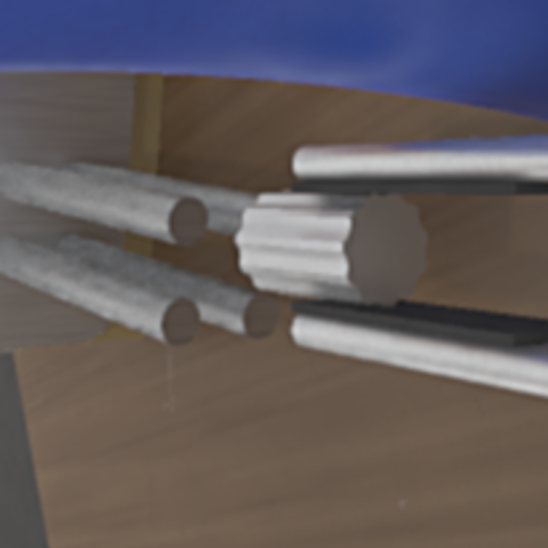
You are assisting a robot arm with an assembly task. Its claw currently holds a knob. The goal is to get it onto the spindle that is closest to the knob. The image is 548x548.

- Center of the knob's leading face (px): (277, 241)
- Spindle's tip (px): (188, 221)
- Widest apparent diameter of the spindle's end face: 50 px
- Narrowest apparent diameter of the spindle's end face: 40 px
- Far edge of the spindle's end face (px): (207, 225)
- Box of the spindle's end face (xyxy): [167, 196, 208, 245]
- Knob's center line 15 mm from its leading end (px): (354, 247)
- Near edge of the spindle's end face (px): (168, 216)
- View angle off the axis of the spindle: 38 degrees
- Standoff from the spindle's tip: 24.9 mm
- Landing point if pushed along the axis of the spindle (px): (177, 218)
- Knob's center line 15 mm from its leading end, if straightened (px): (353, 258)

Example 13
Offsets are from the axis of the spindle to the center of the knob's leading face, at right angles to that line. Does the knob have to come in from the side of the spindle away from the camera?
No

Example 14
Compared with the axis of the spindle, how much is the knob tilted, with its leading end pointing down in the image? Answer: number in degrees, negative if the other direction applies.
6

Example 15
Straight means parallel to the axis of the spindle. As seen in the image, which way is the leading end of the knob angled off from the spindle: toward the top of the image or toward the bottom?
bottom
